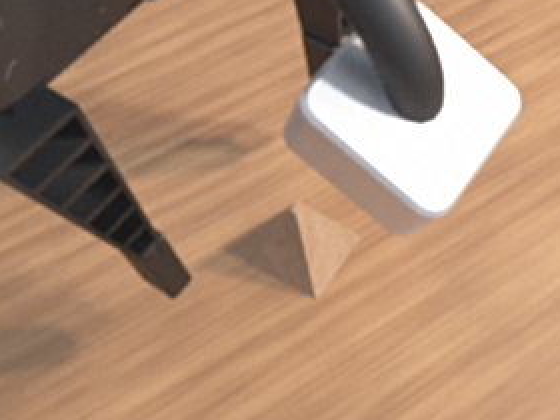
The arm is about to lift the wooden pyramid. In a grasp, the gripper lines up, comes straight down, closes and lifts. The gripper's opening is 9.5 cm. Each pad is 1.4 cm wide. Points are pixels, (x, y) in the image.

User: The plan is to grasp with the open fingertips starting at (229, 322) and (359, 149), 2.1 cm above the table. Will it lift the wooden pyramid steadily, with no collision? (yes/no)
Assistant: yes
